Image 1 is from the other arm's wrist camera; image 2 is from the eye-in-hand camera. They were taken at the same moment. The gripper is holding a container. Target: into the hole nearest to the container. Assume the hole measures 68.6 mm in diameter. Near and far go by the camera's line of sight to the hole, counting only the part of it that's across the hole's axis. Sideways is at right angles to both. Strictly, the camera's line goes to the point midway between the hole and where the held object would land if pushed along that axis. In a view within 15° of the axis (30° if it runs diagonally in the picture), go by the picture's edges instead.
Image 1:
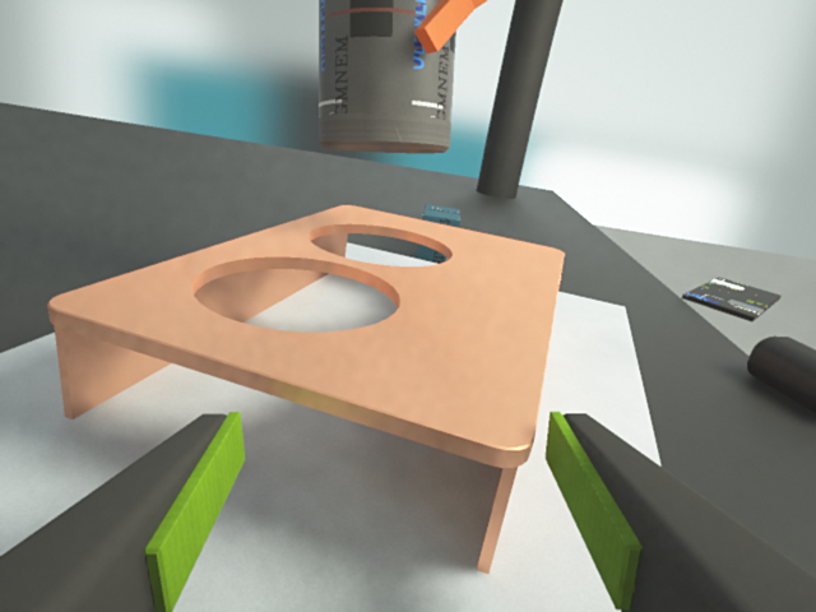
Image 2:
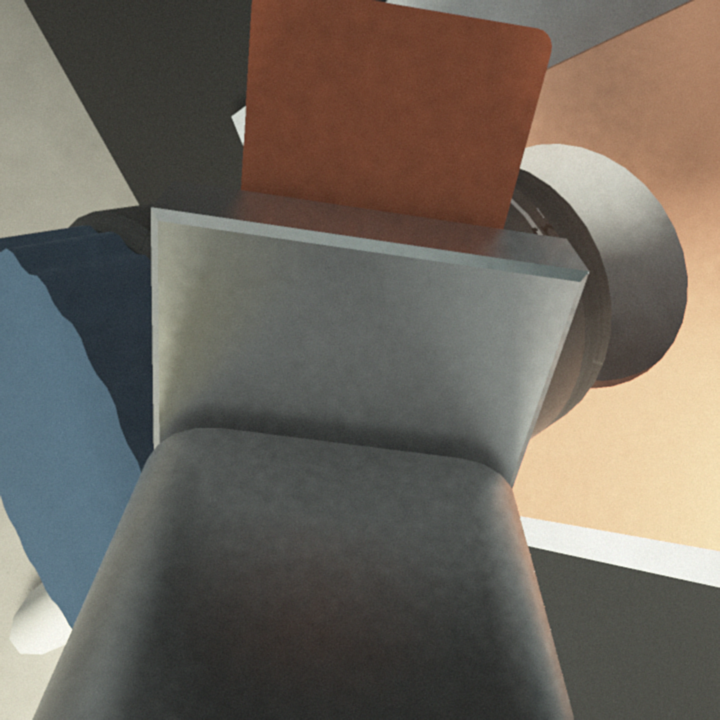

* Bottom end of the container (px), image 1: x=384, y=149
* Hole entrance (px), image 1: x=381, y=242
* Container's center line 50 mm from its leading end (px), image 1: x=387, y=32
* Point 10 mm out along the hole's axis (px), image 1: x=383, y=222
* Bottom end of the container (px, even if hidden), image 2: x=482, y=301
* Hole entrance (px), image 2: x=557, y=274
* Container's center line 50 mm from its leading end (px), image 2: x=315, y=365
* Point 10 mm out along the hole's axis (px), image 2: x=536, y=287
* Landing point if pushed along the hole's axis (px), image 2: x=581, y=241
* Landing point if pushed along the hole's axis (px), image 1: x=374, y=235
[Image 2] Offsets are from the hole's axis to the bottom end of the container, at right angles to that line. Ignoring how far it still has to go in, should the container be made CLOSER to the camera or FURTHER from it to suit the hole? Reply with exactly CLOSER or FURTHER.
FURTHER
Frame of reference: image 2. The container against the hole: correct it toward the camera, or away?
away
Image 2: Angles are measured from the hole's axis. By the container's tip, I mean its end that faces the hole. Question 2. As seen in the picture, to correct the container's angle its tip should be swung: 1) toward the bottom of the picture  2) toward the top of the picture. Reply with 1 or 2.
2
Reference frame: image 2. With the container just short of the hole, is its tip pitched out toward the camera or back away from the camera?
Back away from the camera
